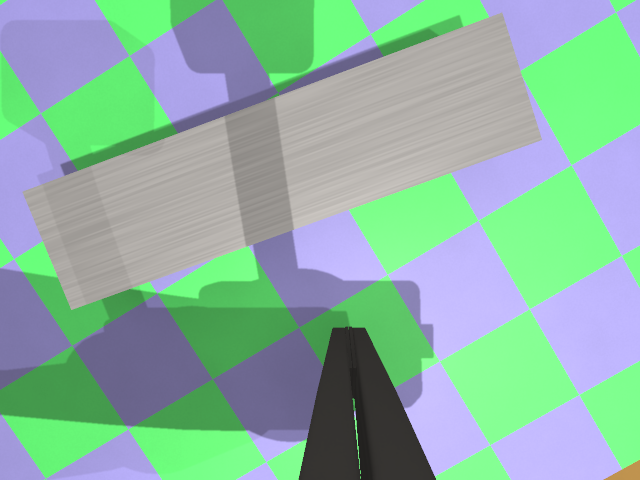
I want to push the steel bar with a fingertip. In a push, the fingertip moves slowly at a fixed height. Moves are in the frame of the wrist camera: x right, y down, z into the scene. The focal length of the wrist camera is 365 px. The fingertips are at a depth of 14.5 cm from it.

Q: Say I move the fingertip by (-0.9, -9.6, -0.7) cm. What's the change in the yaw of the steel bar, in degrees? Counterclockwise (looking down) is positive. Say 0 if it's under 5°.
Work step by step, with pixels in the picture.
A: The push goes from (348, 341) to (326, 92).
In the picture, it goes mostly up.
The center of mass is at (284, 171).
The push's line passes right of the center of mass.
Pushing up, right of the center of mass, turns it counterclockwise.
Answer: 34
